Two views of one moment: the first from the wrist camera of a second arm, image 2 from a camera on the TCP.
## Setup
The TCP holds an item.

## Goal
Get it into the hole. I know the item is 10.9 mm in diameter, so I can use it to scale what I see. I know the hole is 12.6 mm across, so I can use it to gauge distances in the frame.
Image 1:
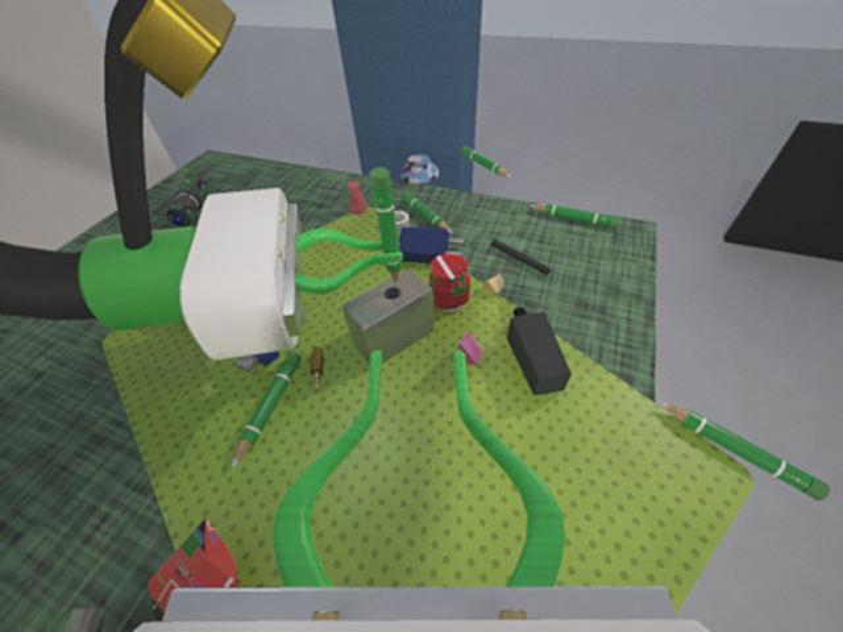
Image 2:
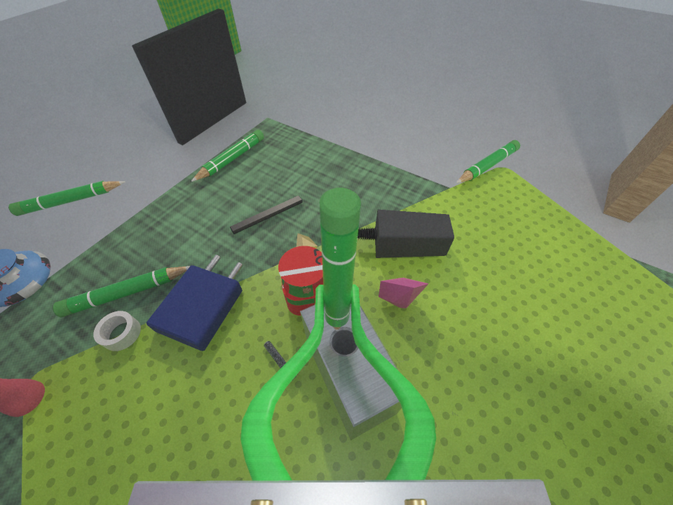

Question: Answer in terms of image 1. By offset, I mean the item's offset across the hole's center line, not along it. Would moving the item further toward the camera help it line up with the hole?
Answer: Yes
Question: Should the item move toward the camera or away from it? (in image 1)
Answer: toward
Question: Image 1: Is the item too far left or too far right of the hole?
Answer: right
